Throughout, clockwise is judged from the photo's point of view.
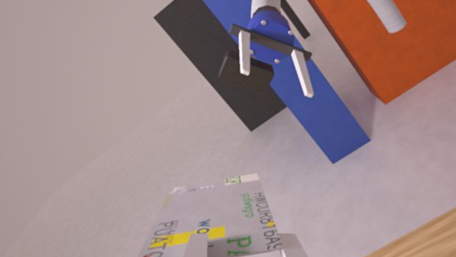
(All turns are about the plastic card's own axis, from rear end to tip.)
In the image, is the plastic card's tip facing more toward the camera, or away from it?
away
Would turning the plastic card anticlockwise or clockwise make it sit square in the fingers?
clockwise
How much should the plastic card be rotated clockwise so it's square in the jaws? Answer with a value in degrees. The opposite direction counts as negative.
+10
